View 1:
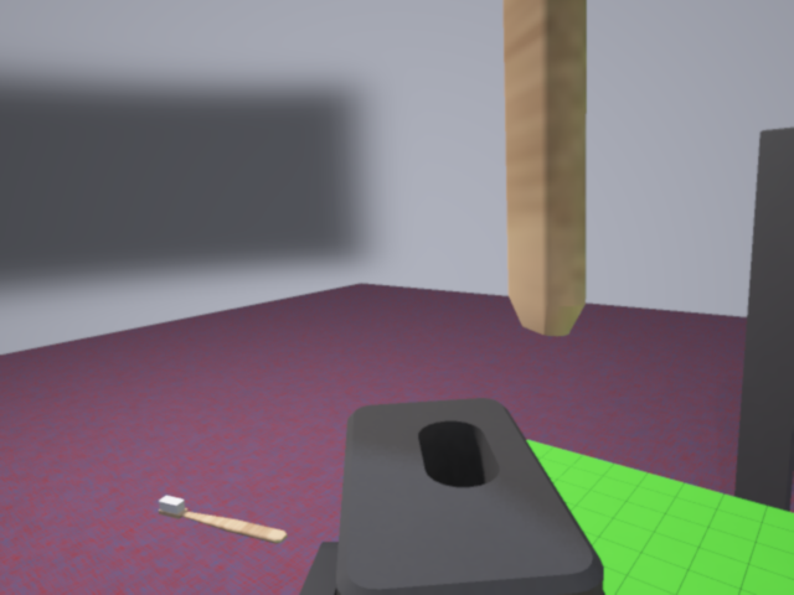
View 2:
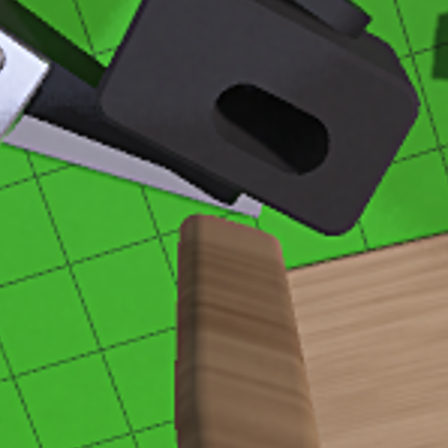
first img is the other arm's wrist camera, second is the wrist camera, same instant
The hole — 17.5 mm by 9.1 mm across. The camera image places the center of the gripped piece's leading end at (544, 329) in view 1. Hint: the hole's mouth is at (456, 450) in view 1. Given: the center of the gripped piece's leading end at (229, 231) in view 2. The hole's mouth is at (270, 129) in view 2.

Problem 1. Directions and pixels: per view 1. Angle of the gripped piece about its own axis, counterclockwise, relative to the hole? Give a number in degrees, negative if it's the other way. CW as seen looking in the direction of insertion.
10
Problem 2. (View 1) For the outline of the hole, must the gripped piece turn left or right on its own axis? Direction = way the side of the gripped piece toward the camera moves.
left
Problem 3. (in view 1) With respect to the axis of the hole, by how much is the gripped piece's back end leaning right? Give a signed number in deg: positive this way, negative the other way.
-1
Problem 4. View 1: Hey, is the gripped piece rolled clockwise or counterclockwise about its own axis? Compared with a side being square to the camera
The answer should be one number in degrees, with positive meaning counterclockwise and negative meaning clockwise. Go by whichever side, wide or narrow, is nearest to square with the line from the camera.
29
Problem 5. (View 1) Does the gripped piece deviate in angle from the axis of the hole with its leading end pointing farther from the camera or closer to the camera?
closer
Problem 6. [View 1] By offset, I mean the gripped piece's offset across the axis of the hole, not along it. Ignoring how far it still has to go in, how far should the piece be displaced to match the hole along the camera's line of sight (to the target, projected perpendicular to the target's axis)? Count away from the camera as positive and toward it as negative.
-3 mm
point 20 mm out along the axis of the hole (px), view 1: (453, 300)
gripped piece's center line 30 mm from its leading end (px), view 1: (542, 77)
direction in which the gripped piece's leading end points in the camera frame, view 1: [0.05, 0.99, 0.15]
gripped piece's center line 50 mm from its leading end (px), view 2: (244, 408)
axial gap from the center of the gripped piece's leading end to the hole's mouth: 16 mm
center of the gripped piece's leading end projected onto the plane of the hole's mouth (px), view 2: (232, 198)
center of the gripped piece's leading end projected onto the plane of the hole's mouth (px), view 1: (542, 444)
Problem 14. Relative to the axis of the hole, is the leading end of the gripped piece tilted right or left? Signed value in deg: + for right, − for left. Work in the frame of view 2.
-4
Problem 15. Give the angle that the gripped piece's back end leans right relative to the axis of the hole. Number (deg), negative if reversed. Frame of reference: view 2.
4
